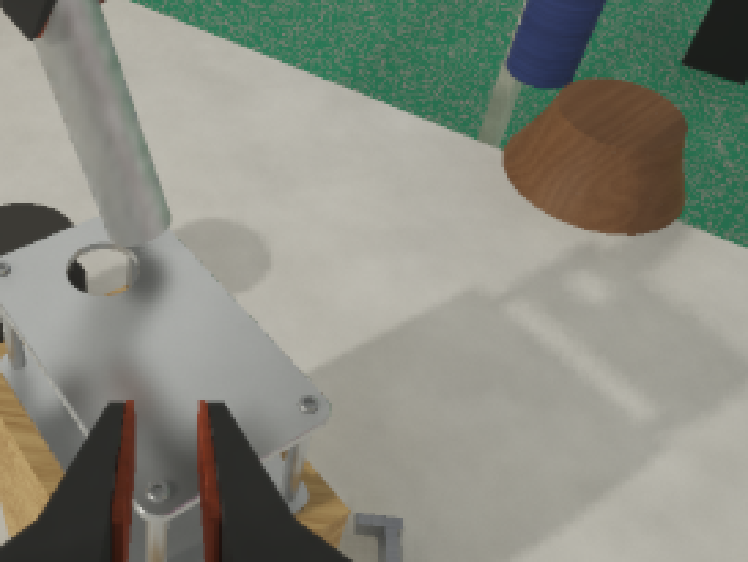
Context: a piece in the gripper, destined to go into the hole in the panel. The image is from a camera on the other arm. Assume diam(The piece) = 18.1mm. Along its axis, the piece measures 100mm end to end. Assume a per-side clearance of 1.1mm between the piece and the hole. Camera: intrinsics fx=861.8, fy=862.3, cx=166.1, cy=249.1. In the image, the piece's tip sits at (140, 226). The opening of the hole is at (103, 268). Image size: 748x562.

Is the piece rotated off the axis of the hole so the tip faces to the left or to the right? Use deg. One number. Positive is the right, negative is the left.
16
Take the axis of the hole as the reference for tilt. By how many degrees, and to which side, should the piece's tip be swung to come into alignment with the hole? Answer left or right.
16 degrees, left
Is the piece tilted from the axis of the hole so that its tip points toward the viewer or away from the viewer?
toward
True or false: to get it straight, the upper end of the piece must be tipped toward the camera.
True
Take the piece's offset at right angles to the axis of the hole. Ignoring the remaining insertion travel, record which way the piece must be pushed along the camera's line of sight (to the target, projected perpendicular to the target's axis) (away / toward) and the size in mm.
Toward, 7 mm
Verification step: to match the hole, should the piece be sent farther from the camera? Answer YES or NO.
NO
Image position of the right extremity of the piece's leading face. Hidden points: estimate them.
(171, 217)
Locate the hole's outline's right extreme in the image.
(139, 267)
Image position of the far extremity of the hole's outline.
(102, 242)
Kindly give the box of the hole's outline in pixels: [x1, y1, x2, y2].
[66, 242, 139, 296]
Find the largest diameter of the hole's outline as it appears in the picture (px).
74
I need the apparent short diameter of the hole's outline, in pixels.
53
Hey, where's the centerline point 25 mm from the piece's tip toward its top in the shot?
(111, 147)
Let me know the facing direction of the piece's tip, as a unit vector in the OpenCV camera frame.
[0.28, 0.80, 0.53]
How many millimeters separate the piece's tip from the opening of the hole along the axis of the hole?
9 mm
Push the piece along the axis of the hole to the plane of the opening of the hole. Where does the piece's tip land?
(140, 250)
